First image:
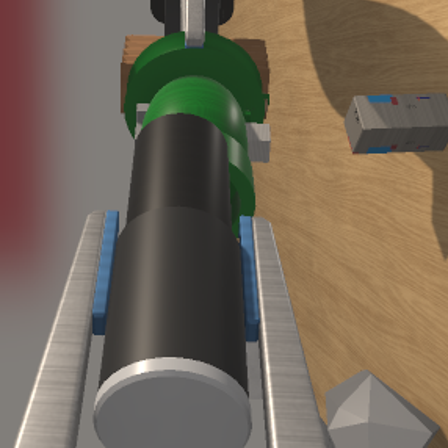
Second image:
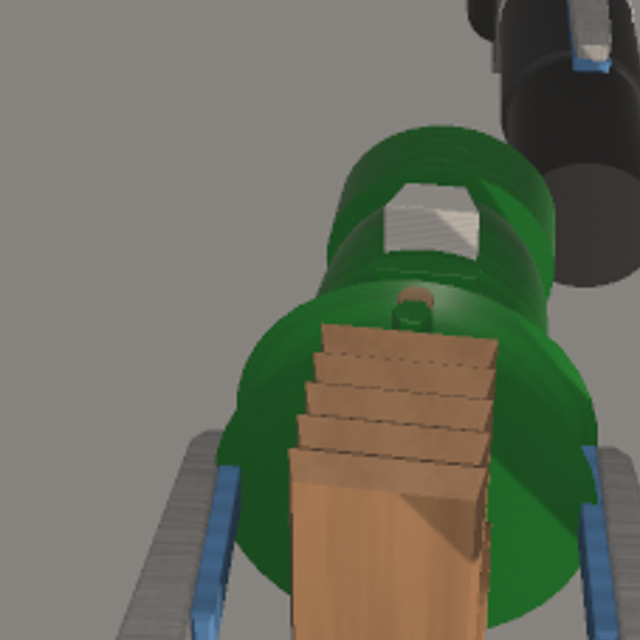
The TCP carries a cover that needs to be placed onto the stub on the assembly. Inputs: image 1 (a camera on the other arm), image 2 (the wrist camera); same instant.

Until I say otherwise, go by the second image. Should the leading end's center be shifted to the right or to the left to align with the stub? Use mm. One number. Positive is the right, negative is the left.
+18.8

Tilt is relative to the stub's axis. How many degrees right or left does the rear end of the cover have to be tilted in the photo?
3° right.

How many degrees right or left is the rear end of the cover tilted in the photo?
3° left.

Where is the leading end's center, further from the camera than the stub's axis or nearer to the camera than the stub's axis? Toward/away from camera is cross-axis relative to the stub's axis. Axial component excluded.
Nearer

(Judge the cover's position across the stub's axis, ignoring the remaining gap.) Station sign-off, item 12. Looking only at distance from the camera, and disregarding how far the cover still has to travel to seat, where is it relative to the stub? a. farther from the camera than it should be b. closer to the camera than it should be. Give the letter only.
b
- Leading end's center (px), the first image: (193, 204)
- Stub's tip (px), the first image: (181, 151)
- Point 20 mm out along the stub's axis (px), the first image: (182, 99)
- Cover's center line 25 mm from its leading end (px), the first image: (194, 143)
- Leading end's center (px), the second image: (446, 217)
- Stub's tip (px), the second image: (585, 226)
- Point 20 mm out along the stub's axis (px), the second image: (594, 318)
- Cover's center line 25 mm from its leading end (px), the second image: (428, 336)
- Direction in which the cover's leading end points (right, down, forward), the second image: [0.12, -0.44, 0.89]
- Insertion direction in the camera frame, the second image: [0.06, -0.45, 0.89]
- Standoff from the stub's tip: 4.6 mm
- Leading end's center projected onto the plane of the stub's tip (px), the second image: (447, 198)
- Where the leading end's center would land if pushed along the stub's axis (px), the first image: (193, 218)
